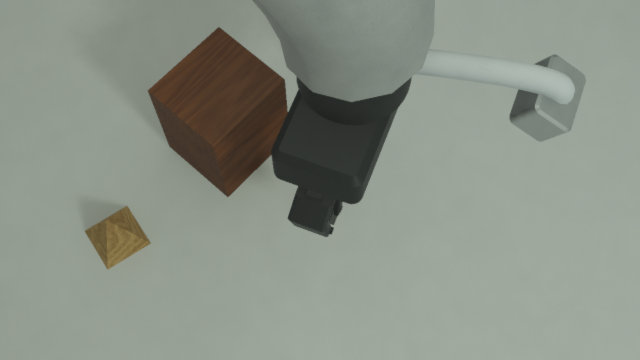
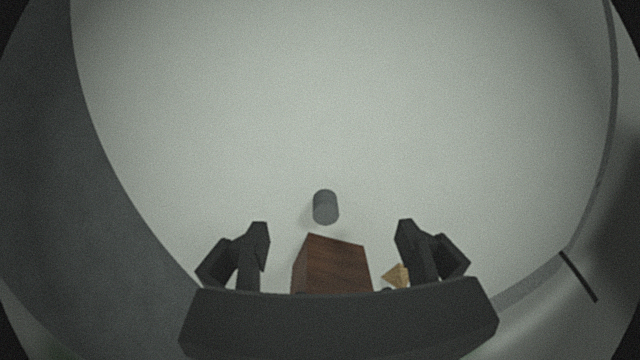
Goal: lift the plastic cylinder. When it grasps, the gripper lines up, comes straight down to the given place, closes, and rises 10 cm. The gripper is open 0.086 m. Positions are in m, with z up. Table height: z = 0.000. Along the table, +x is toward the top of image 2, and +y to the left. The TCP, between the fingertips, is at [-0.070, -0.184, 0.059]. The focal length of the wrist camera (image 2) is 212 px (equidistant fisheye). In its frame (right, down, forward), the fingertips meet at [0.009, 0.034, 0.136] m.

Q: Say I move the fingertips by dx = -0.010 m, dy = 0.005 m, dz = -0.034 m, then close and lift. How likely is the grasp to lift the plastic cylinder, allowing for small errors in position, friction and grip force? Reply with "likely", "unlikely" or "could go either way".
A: could go either way

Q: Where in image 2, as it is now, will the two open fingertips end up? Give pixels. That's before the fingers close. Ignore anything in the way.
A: [272, 212] and [376, 211]
